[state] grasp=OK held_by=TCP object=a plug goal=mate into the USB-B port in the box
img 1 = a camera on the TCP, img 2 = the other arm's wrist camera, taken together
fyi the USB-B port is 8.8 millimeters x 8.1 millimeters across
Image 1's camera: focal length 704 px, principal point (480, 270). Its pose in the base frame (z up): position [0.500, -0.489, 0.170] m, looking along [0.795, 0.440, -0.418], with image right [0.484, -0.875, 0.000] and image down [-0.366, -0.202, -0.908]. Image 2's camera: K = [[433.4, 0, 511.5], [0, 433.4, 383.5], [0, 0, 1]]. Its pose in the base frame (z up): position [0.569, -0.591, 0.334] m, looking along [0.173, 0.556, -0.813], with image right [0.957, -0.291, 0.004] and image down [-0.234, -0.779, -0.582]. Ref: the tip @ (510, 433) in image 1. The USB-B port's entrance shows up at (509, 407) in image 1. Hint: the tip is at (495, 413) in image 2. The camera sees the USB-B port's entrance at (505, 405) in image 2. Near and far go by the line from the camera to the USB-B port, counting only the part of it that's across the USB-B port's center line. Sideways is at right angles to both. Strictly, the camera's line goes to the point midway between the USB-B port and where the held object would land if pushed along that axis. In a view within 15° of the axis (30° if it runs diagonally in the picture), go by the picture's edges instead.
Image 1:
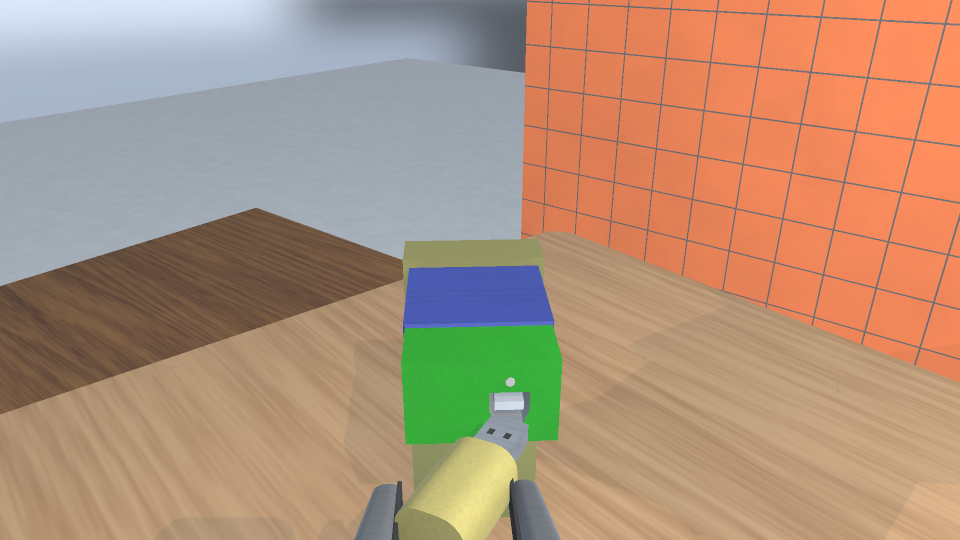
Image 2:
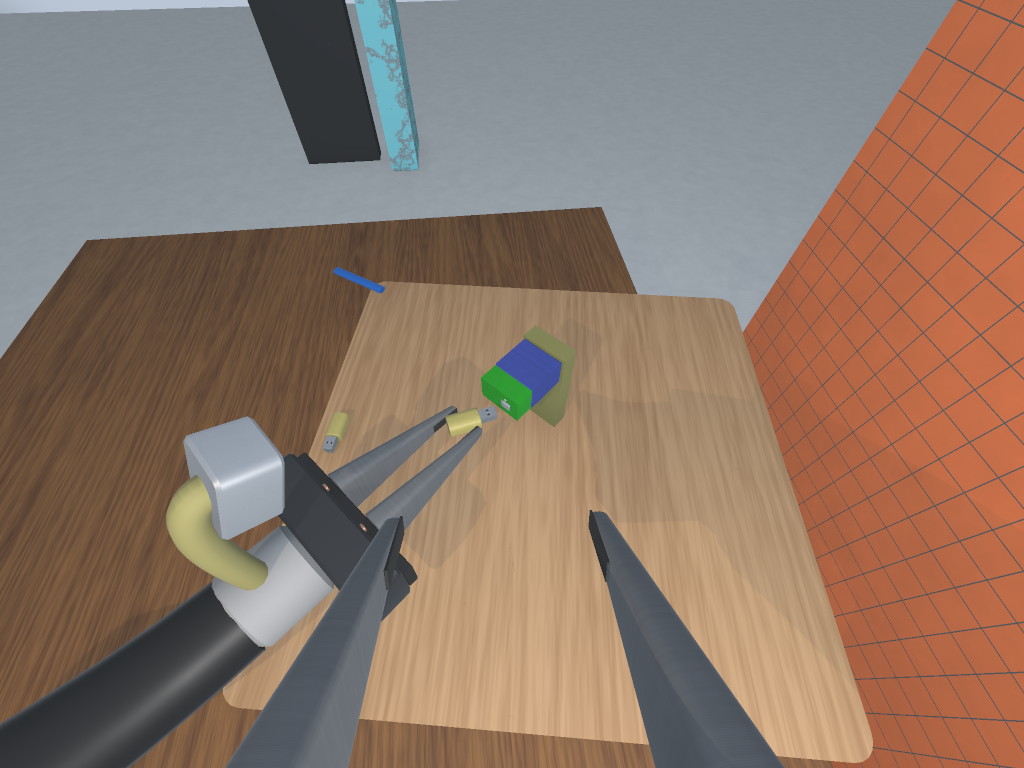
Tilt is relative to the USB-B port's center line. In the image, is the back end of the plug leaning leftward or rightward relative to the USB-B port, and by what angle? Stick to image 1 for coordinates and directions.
Leftward, 28°

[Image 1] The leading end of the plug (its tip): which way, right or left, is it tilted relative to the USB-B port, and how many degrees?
Right, 28°

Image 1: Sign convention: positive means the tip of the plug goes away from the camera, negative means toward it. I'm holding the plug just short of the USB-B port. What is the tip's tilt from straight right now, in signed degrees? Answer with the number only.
6

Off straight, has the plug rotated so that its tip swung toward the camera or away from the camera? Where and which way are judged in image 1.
Away from the camera

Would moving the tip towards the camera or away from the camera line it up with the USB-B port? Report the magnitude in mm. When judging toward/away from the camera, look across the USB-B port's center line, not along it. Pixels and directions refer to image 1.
0 mm

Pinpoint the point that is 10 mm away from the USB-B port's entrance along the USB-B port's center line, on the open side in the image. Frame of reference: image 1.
(513, 436)

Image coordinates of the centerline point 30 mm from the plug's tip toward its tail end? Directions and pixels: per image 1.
(440, 528)

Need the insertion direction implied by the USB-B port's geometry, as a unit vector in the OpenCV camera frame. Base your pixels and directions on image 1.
[-0.04, -0.42, 0.91]

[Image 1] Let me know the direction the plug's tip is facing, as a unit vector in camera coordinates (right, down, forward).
[0.43, -0.35, 0.83]

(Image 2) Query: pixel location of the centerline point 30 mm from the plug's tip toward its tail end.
(453, 425)

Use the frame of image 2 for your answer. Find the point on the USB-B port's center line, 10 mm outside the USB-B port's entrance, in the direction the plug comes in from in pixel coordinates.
(495, 414)

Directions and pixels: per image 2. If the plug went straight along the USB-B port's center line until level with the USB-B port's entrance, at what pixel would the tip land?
(504, 404)

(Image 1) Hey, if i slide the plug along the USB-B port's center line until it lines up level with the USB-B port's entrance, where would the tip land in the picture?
(506, 406)

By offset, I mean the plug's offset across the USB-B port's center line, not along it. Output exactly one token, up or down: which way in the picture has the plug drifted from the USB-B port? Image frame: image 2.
up

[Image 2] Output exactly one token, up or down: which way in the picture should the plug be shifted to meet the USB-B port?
down
